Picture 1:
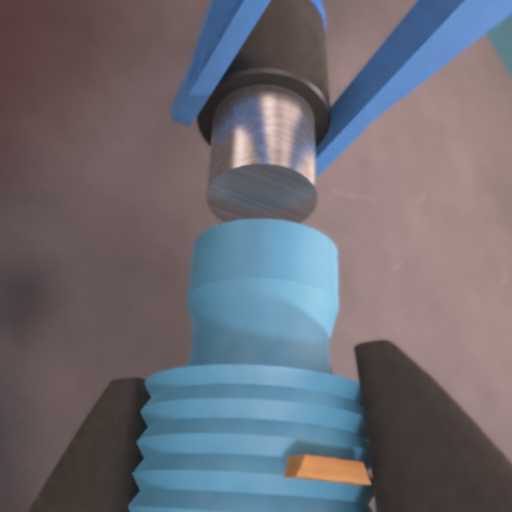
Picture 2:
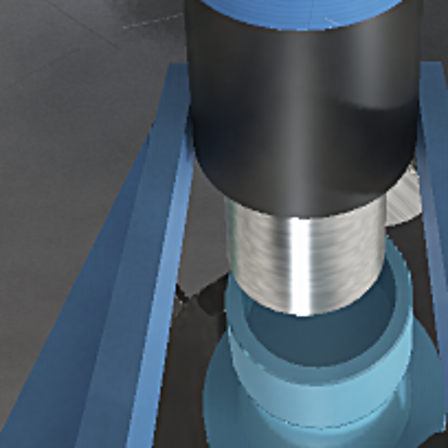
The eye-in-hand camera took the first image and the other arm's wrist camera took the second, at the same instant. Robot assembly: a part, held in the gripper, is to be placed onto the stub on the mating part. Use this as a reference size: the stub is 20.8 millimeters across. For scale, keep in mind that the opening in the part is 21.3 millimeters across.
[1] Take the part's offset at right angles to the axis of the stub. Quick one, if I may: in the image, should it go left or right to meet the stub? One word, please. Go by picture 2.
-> left

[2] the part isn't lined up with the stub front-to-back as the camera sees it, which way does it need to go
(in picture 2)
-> forward, toward the camera

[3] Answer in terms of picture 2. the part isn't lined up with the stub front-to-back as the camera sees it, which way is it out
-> back, away from the camera

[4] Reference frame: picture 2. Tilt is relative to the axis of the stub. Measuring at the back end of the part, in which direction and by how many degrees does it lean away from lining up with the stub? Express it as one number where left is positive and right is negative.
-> -2°

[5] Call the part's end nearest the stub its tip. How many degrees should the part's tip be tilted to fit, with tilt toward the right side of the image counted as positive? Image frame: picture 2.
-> 2°

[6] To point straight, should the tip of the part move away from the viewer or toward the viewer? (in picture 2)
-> away

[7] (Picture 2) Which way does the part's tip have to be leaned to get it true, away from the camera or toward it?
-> Away

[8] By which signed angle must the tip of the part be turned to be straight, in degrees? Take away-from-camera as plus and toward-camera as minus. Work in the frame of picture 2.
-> +6°
